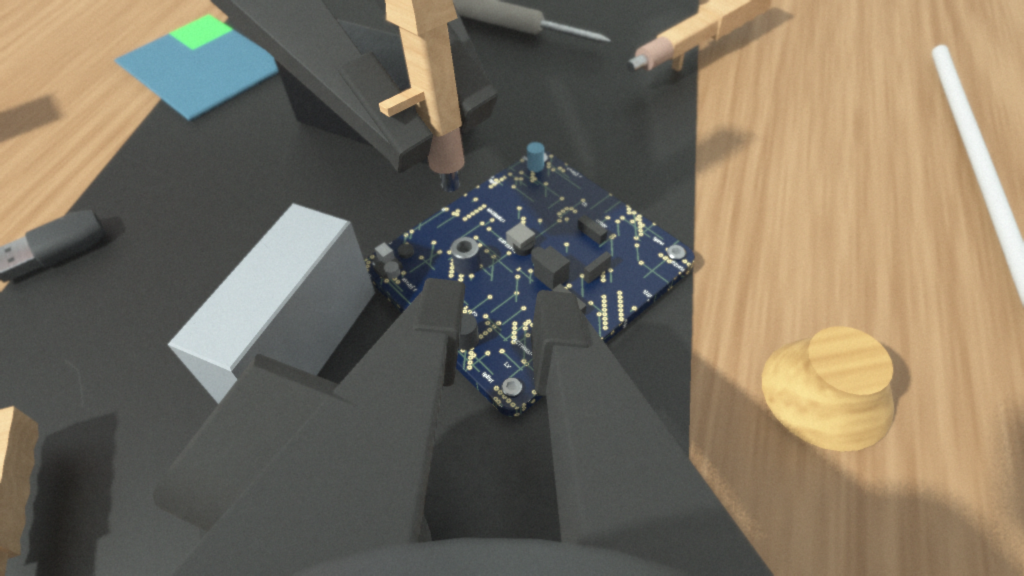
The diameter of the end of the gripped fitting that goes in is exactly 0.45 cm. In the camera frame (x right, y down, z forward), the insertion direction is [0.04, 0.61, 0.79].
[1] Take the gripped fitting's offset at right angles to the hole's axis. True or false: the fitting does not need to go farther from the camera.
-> False
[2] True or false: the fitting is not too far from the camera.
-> True
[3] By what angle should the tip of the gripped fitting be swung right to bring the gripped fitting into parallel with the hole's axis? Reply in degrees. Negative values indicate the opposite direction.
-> -0.8
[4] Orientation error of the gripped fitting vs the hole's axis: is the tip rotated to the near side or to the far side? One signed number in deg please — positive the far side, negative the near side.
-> -6.5
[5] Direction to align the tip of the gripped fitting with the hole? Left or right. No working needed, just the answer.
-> Right
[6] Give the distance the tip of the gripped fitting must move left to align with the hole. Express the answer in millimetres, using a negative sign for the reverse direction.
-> -1
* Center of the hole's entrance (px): (464, 246)
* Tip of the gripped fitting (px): (450, 186)
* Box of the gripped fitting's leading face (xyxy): [442, 181, 459, 192]
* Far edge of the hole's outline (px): (463, 240)
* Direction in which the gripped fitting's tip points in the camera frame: [0.07, 0.69, 0.72]
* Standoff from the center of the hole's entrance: 27 mm
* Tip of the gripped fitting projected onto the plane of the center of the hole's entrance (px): (461, 254)
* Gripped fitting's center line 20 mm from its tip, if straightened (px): (441, 124)
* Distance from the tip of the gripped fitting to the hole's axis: 3 mm
